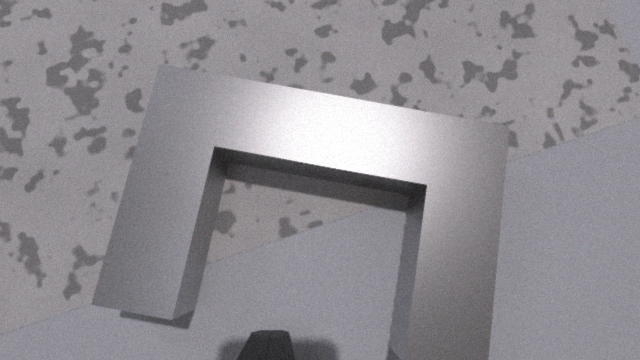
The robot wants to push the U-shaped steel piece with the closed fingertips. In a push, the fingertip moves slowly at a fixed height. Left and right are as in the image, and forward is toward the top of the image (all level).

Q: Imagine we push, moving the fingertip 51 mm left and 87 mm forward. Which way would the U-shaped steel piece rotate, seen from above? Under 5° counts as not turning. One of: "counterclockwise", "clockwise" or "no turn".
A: clockwise

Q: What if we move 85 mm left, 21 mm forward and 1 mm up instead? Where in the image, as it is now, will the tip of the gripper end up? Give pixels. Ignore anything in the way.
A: (30, 272)

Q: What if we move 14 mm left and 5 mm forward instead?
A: (230, 319)
